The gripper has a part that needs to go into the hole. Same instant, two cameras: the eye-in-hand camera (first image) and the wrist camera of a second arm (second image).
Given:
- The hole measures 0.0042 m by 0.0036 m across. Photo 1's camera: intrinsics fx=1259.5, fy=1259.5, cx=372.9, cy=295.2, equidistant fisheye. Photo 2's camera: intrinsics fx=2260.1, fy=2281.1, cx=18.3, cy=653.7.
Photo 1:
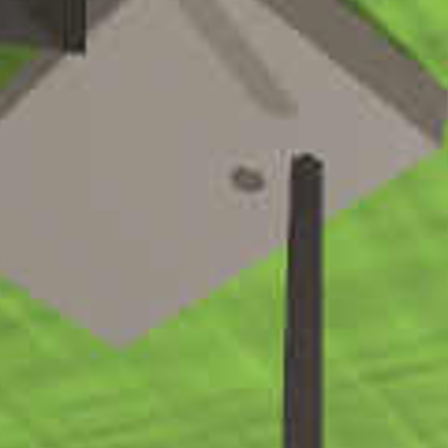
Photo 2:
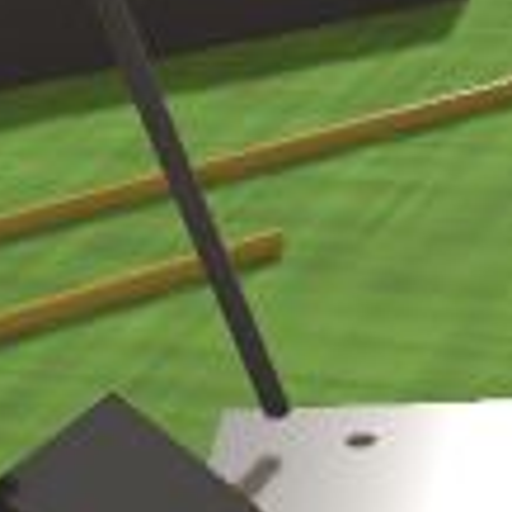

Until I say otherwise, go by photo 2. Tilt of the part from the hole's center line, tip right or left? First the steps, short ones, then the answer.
Tip at (279, 414)
50 mm back along its center line: (125, 44)
If it were straight, that would be at (237, 17)
The difference has a component of 114.3 px left
At about 8.84 px/mm, that's 114.3 / 8.84 = 12.9 mm
Its rear end leans asin(12.9 / 50) = 15° that way, so its tip points right
So: right
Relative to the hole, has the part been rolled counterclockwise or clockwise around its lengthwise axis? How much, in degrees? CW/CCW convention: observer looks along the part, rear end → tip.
Can't tell exactly from this view: probably between 45° clockwise and 9° clockwise. A closer look or another angle would help.
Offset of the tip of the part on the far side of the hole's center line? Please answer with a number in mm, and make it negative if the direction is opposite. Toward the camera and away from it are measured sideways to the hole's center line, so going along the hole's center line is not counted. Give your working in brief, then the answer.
Photo 2: tip at (279, 414), hole at (360, 440)
Photo 1: tip at (306, 166), hole at (247, 180)
Let g be the gap along the axis, d the offset away from photo 2's camera, and s the offset to the right in photo 2
s ≈ -9.7 mm
In photo 2 it looks 4.2 mm out along the axis: 0.88 g + 0.47 d + 0.01 s = 4.2
In photo 1 it looks 5.2 mm across the axis (right is positive): 0.95 d - 0.33 s = 5.2
Solving: g = 3.8 mm, d = 2.1 mm
So: 2.1
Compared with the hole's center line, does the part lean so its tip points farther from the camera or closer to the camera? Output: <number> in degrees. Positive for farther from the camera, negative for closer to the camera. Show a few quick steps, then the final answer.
If it were straight, the part would be seen about 63° from end-on
It's seen about 65° from end-on
Its rear end leans 65 - 63 = 2° farther from the camera, so its tip points closer to the camera
So: -2
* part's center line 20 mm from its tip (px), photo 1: (303, 298)
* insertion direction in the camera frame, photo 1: [0.14, -0.77, 0.62]
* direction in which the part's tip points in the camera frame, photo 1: [-0.03, -0.64, 0.77]
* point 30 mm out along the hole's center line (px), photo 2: (341, 213)
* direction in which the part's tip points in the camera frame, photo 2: [0.40, 0.79, 0.46]
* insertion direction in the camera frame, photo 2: [0.16, 0.83, 0.54]
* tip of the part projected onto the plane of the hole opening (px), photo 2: (282, 441)
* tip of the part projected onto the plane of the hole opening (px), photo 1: (312, 140)
